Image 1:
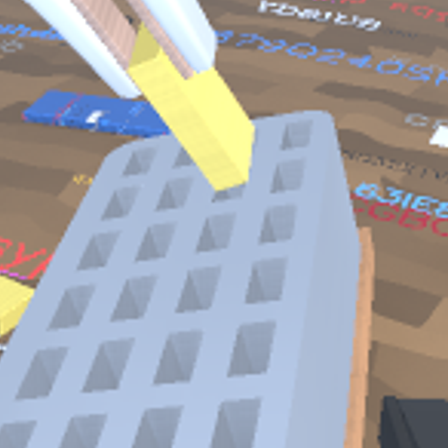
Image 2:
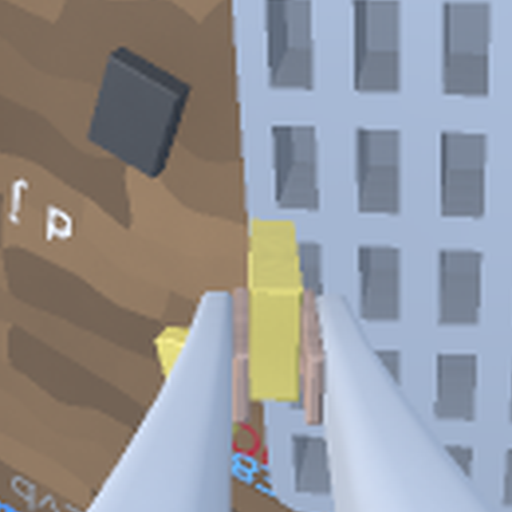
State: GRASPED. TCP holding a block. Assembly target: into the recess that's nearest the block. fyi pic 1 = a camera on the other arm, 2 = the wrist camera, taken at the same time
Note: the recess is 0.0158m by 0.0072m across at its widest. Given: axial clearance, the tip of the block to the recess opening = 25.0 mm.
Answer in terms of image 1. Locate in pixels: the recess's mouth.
[266, 279]
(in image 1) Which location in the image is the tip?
[236, 159]
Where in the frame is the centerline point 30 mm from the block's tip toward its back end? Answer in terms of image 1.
[152, 42]
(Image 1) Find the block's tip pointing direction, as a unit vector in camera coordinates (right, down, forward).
[0.51, 0.52, 0.69]
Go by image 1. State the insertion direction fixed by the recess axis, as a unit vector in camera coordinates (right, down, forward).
[0.27, 0.76, 0.59]
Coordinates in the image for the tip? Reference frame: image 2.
[270, 267]
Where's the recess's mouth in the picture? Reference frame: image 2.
[295, 168]
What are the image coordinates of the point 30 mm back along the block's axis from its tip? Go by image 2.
[274, 343]
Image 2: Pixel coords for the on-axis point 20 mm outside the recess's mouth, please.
[273, 233]
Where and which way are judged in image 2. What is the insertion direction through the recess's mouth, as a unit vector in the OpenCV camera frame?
[0.13, -0.45, 0.88]
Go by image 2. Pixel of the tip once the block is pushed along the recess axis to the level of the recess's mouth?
[298, 183]
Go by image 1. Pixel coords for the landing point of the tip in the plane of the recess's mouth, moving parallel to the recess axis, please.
[267, 271]
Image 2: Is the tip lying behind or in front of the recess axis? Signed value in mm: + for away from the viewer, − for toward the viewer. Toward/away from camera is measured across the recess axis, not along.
2.7
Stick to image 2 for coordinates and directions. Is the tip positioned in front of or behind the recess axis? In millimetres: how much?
Behind, 2.7 mm
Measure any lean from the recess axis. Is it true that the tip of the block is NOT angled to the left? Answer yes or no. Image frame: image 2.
no
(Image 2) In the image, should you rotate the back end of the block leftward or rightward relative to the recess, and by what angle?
Leftward, 7°
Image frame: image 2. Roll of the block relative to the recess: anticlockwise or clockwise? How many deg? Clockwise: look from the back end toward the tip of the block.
Clockwise, 4°
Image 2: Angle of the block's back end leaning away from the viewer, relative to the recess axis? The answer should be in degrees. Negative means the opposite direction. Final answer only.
-19
